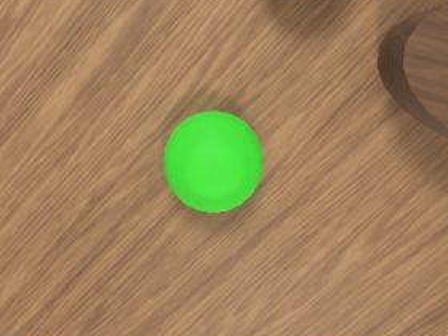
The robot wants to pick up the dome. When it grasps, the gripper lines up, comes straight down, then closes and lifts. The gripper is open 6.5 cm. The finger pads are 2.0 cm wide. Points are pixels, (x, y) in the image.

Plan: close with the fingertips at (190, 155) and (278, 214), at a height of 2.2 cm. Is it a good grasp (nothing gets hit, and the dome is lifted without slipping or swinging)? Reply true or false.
false
